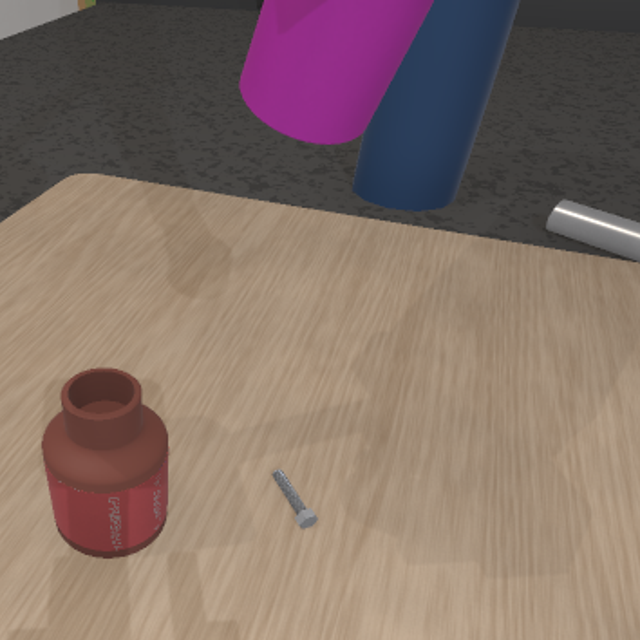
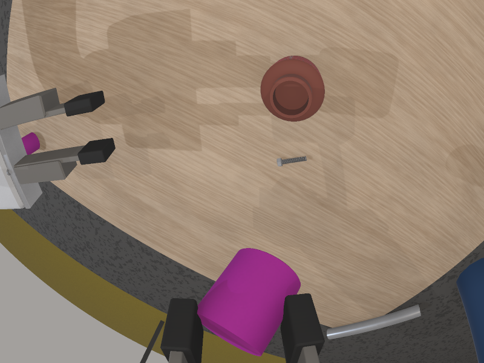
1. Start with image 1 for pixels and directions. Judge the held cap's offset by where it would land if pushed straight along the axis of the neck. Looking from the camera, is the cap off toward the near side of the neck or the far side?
Far side
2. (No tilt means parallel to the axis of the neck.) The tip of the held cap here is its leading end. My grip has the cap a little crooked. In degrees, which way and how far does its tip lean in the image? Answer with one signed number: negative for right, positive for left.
11°
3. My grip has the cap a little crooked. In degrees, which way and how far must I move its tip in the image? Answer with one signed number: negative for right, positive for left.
-11°
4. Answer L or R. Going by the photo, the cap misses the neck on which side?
R
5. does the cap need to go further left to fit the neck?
yes
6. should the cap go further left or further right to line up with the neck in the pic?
further left
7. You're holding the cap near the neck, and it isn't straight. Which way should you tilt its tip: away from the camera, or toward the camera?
toward
